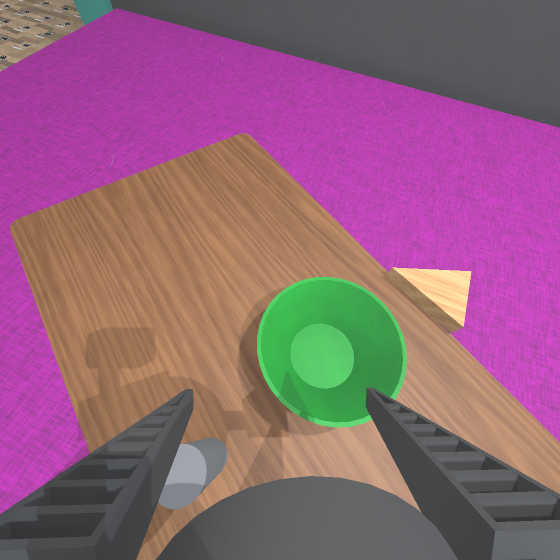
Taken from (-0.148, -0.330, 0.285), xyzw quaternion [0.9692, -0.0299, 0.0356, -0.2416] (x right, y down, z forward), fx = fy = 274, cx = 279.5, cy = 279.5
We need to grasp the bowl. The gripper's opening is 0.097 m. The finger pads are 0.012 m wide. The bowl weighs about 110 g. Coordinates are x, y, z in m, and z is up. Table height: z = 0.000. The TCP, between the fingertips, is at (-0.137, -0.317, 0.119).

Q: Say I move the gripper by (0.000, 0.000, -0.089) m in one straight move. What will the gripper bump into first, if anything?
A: The plastic cylinder

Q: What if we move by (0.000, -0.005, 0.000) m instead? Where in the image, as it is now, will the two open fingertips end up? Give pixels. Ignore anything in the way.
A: (192, 409) and (368, 407)

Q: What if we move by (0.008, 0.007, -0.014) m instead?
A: (212, 387) and (368, 386)

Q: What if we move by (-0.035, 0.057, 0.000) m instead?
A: (144, 306) and (295, 307)

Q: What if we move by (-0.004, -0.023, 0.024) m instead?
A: (168, 451) and (387, 447)

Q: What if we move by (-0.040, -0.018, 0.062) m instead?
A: (10, 453) and (321, 447)

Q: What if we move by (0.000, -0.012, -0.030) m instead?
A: (202, 424) and (354, 421)

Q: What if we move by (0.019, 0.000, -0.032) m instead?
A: (233, 401) and (377, 399)

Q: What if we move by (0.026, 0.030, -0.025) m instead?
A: (243, 352) and (380, 352)
